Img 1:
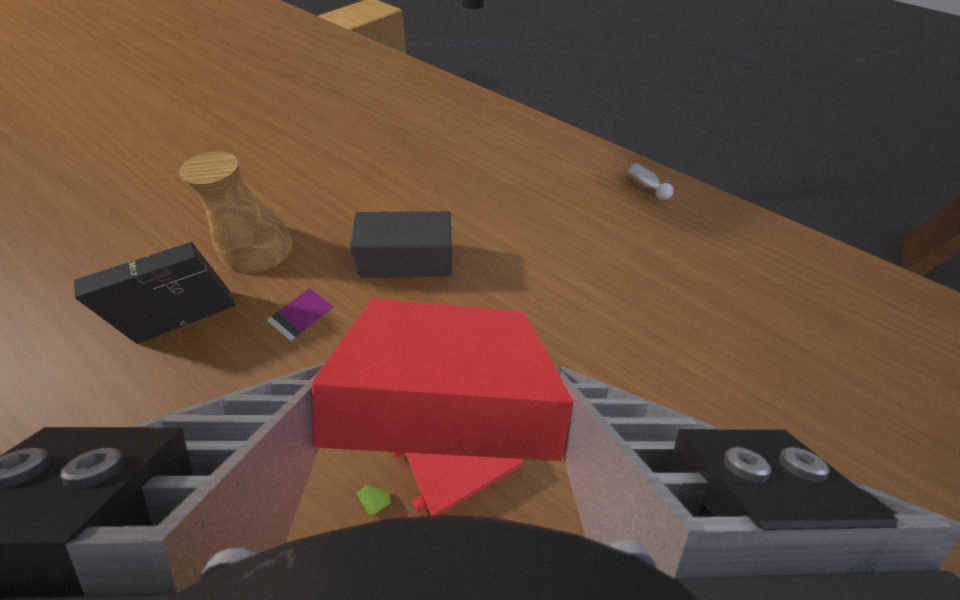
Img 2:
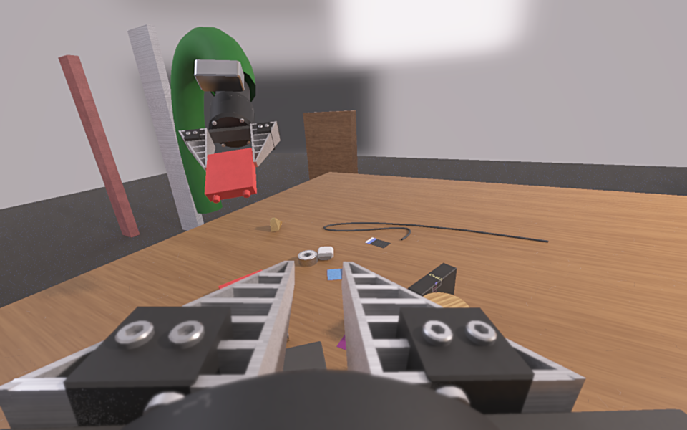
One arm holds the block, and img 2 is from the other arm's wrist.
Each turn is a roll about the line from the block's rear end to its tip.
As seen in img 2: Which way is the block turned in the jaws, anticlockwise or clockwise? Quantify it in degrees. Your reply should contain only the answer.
Anticlockwise, 4°
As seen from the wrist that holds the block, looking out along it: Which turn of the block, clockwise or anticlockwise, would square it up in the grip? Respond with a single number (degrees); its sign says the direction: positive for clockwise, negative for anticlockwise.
-4
